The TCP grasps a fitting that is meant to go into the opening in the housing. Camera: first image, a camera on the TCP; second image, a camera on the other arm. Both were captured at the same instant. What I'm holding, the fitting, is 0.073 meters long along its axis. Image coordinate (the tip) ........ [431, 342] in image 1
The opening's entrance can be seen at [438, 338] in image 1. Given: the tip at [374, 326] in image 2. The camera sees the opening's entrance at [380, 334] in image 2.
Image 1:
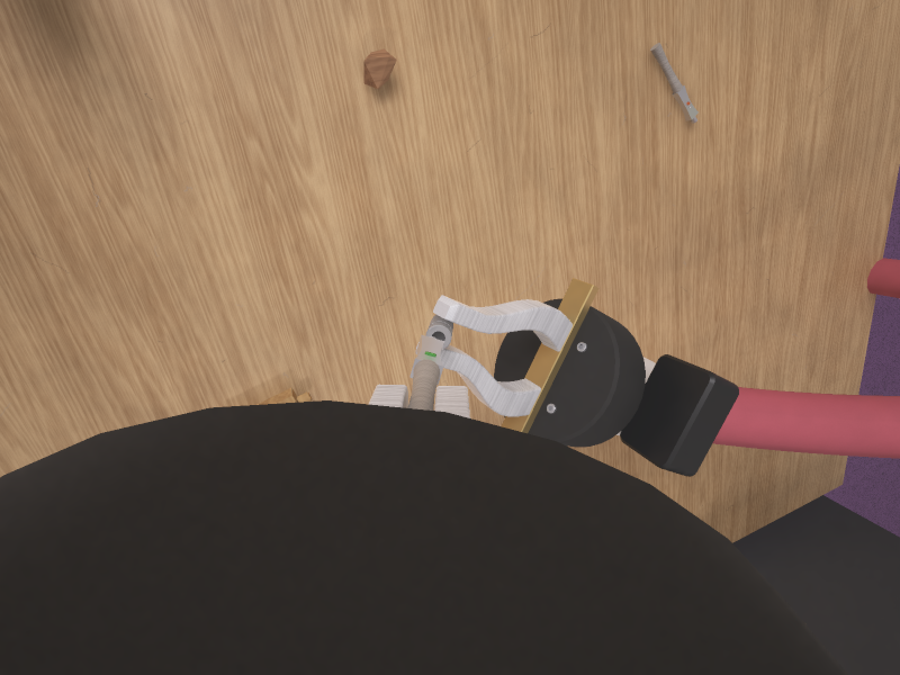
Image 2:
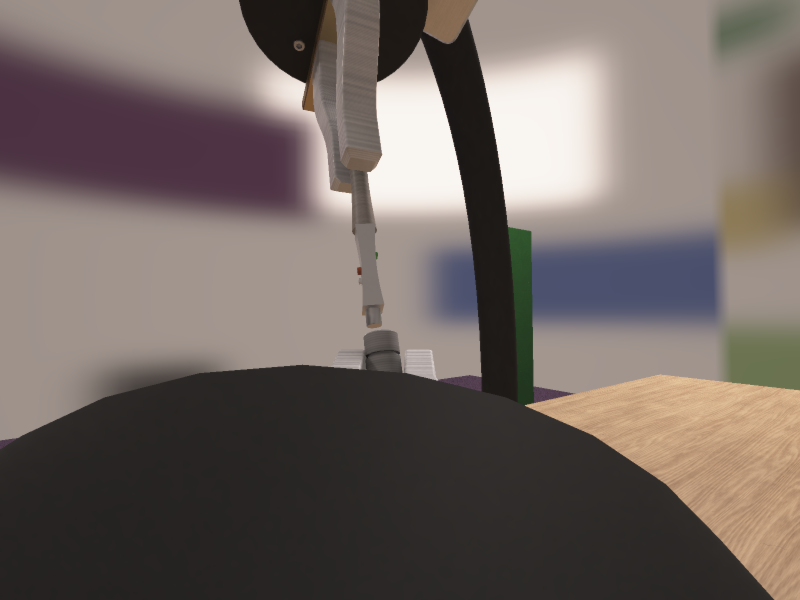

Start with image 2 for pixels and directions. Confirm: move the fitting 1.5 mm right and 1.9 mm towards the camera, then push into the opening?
No. Swing the fitting's rear end 2 degrees away from the camera, pivoting on its tip. Then make that move, and guide it straight in.
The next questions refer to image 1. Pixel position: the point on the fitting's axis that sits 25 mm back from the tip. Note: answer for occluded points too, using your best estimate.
[427, 364]
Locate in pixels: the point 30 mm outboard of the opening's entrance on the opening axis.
[431, 362]
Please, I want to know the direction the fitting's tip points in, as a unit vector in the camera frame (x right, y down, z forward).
[-0.02, -0.27, 0.96]
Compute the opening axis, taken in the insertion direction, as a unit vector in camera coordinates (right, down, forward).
[0.02, -0.25, 0.97]
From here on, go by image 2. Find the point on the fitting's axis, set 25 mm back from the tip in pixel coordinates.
[366, 251]
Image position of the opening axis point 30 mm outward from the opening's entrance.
[371, 245]
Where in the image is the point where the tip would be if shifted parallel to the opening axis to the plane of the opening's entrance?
[375, 337]
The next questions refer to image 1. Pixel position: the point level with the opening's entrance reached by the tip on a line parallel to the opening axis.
[432, 339]
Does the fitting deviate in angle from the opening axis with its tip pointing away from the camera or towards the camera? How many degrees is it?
0 degrees
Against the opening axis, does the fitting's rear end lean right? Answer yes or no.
Yes
